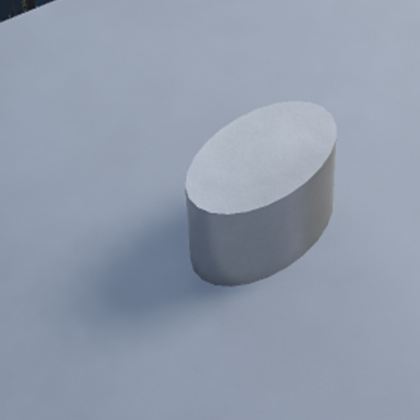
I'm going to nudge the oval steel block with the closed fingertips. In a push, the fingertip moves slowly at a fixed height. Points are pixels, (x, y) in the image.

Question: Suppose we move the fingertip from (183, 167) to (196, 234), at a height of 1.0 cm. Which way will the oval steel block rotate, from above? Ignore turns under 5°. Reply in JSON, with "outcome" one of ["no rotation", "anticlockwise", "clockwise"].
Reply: {"outcome": "anticlockwise"}
